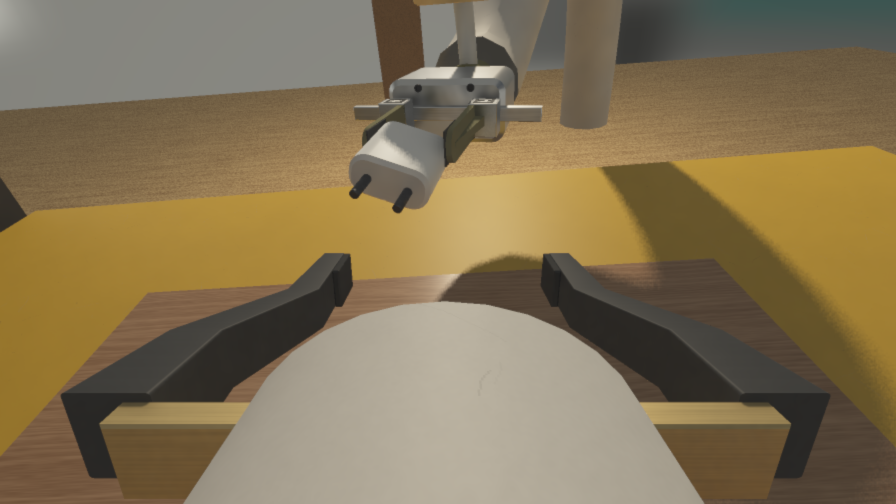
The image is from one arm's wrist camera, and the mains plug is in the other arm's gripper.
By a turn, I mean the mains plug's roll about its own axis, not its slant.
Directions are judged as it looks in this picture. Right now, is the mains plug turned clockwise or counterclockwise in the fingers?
Clockwise
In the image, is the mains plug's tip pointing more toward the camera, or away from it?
Toward
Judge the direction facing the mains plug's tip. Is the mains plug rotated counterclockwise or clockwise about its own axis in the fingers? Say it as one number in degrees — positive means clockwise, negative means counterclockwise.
18
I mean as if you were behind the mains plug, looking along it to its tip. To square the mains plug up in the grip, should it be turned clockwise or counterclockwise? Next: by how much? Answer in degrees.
Clockwise, 18°
